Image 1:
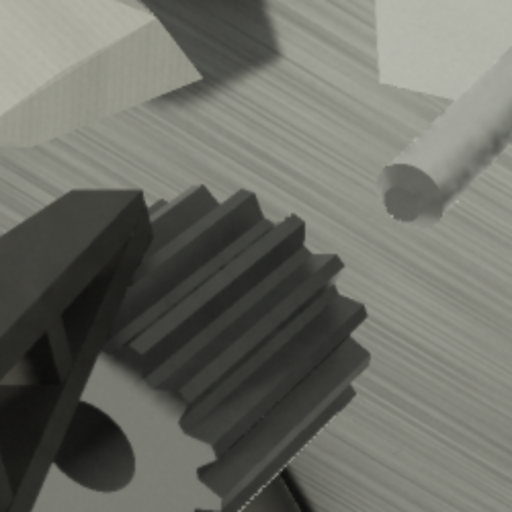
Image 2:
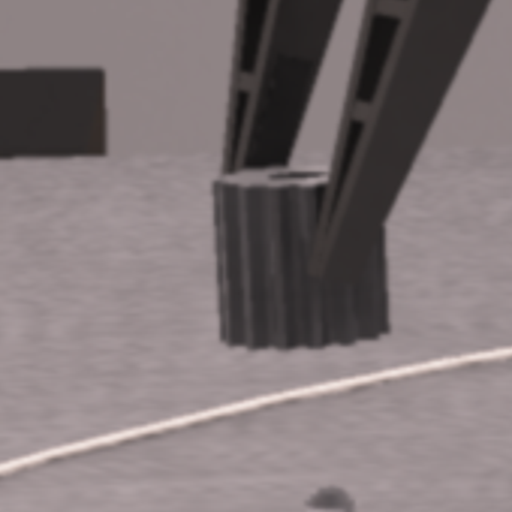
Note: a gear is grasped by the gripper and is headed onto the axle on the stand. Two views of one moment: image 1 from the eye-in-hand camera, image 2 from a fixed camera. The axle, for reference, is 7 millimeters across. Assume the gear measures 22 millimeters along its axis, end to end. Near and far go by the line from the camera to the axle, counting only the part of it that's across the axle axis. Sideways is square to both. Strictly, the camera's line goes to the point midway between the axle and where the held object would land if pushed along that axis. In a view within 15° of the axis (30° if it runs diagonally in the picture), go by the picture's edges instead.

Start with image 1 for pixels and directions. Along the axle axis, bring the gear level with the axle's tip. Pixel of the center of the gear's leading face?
[375, 185]
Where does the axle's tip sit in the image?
[401, 204]
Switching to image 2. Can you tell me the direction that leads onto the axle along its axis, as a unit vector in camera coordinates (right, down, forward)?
[0.00, 0.99, 0.12]
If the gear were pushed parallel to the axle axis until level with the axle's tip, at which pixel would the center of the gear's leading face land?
[308, 491]
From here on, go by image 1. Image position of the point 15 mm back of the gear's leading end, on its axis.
[141, 399]
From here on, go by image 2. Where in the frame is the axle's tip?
[330, 490]
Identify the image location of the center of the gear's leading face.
[306, 335]
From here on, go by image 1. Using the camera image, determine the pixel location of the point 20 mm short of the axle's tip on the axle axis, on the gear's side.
[288, 318]
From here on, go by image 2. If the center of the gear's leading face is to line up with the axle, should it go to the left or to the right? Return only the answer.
Right
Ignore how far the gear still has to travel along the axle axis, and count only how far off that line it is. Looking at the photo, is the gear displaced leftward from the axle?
Yes
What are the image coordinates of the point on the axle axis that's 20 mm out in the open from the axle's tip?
[328, 346]
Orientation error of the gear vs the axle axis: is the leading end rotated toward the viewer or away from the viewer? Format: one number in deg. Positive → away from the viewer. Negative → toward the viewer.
-3
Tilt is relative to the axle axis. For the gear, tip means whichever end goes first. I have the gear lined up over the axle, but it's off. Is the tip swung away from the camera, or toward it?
Toward the camera.
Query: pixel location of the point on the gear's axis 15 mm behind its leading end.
[300, 225]
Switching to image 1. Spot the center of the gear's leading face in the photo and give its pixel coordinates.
[249, 307]
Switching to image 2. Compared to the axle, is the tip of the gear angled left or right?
Right.
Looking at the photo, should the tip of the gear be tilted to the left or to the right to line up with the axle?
To the left.
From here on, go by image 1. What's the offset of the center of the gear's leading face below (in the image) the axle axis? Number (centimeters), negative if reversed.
-0.29
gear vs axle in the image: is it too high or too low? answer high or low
high
